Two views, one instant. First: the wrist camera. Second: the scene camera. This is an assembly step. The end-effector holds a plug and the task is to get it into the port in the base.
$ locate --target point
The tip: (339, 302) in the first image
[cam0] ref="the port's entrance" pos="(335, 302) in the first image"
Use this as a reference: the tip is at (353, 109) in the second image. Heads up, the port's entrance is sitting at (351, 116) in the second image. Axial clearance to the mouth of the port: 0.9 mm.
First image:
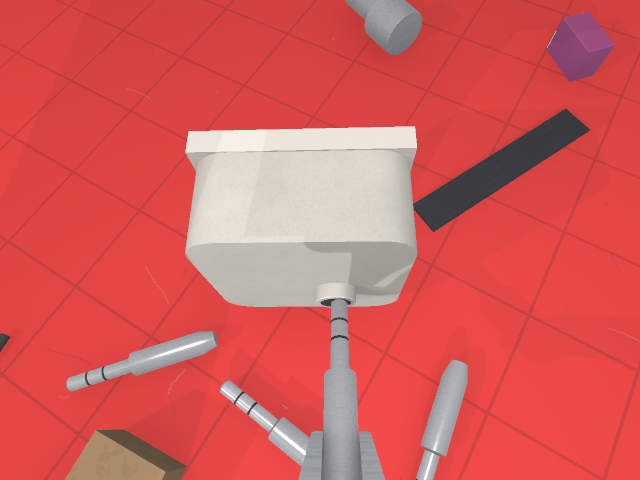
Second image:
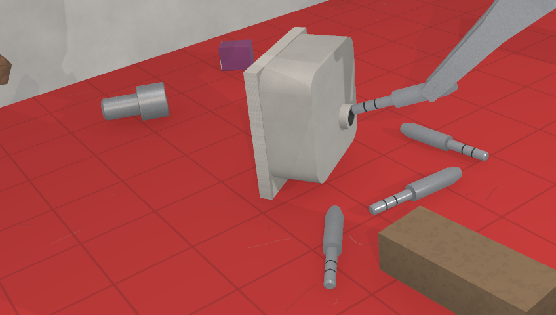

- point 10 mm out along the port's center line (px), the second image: (366, 118)
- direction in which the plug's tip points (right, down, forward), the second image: [-0.82, 0.18, 0.55]
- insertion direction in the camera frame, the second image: [-0.91, -0.13, 0.40]
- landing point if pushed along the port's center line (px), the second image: (351, 109)
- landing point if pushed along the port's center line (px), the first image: (339, 299)
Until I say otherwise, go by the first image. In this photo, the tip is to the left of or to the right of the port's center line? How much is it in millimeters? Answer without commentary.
1.3 mm right
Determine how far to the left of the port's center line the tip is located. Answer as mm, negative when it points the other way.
-1.3
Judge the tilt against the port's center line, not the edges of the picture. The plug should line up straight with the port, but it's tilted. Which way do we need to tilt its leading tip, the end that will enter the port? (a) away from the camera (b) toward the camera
b
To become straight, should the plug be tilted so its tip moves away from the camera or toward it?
It should be tilted so its tip moves toward the camera.
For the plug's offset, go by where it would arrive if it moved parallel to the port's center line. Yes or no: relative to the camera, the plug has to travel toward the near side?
No
